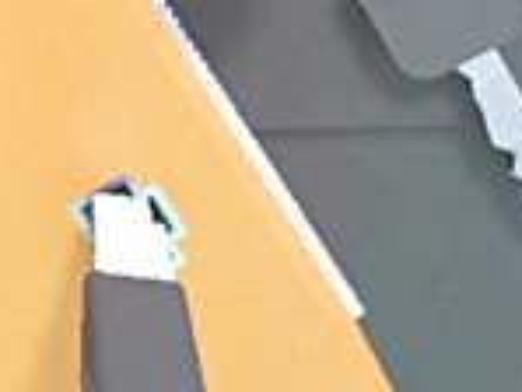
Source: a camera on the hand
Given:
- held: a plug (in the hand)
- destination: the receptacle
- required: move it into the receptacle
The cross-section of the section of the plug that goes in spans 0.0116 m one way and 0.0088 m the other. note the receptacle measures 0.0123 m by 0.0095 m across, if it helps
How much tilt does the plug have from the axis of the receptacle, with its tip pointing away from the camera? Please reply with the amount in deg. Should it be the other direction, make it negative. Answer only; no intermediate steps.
-2
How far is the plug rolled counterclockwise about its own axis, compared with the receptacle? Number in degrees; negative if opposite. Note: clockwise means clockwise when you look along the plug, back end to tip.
-34
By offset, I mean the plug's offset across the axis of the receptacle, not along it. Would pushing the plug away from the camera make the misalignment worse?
No
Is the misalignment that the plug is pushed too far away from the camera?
No
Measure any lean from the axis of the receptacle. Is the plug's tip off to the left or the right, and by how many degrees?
The right, 5°
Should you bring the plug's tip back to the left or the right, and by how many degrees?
The left, 5°
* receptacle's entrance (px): [126, 233]
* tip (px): [118, 237]
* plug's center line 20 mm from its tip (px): [136, 370]
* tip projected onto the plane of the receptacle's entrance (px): [115, 224]
